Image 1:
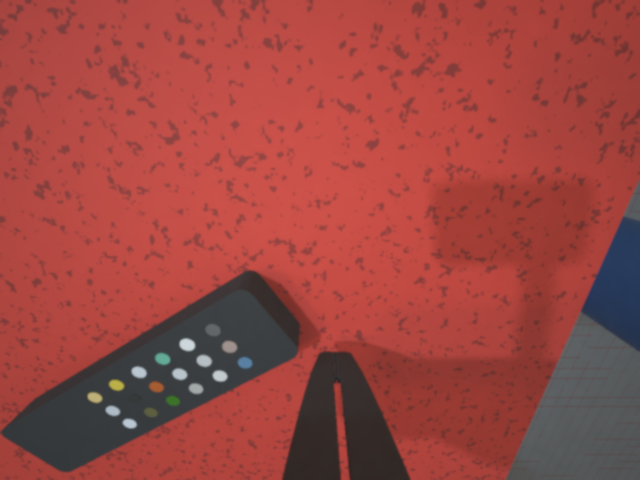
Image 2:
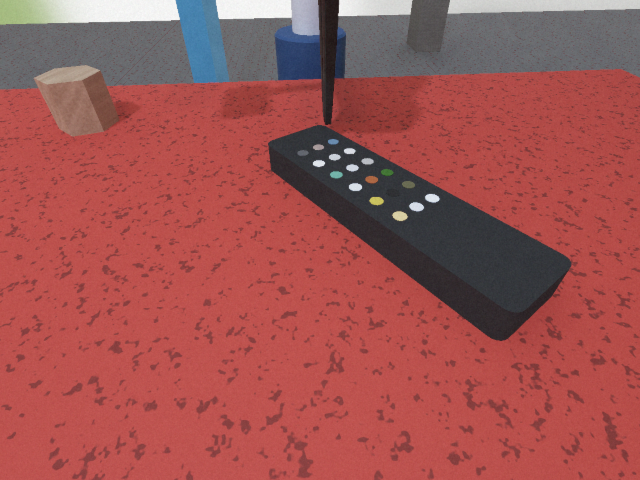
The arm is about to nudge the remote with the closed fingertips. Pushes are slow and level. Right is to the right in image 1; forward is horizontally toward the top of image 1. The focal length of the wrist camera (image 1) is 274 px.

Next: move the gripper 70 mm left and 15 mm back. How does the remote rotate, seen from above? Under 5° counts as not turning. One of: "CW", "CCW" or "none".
CCW

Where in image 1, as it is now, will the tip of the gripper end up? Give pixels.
(203, 377)

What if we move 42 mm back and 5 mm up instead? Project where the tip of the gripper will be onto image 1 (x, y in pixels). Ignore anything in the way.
(333, 420)
